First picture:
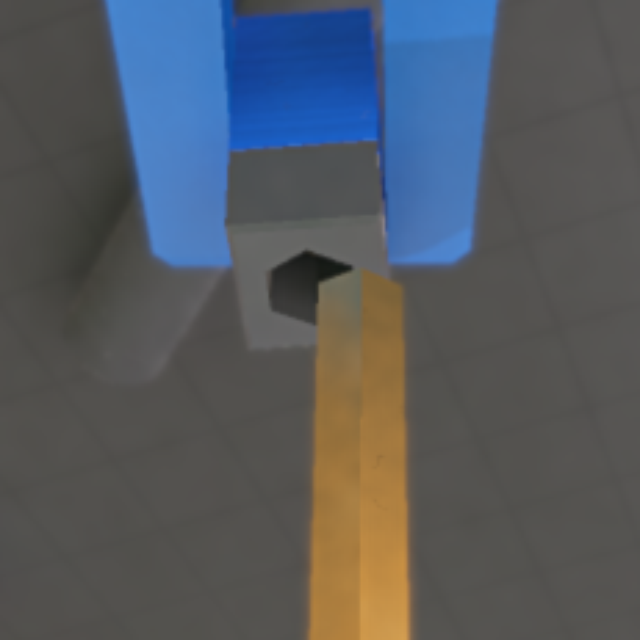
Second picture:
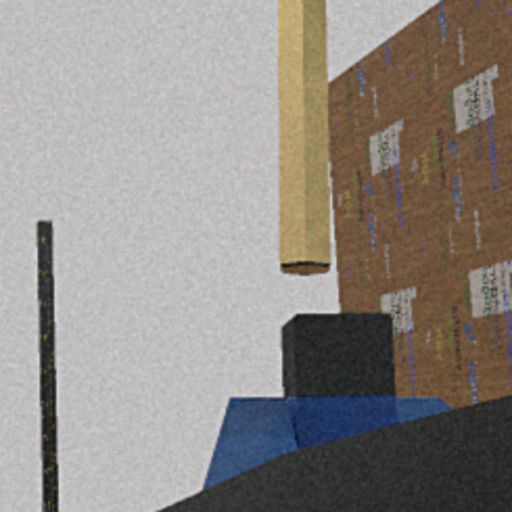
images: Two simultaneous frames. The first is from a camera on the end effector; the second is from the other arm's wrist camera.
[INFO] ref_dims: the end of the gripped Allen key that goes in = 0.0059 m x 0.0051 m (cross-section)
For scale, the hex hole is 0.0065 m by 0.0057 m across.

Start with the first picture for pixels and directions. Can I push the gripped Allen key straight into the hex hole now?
No. Swing the gripped Allen key's back end 4° toward the viewer, pivoting on its tip. Roll it 6° anticlockwise, as seen from its back end. Move the gripped Allen key 3 mm to the left and 3 mm away from the viewer. Then guide it straight in.
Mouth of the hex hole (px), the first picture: (311, 288)
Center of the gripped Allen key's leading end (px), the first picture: (360, 297)
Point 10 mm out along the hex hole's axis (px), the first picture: (312, 397)
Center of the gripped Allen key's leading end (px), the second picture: (305, 270)
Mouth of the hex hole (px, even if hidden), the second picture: (334, 318)
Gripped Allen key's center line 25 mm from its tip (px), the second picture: (302, 41)
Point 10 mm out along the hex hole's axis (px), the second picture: (330, 222)
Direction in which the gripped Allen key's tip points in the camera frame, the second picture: [-0.01, 0.97, -0.24]
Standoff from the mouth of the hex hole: 5 mm
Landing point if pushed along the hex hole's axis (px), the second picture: (306, 315)
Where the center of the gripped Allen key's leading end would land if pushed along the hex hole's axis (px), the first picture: (358, 250)
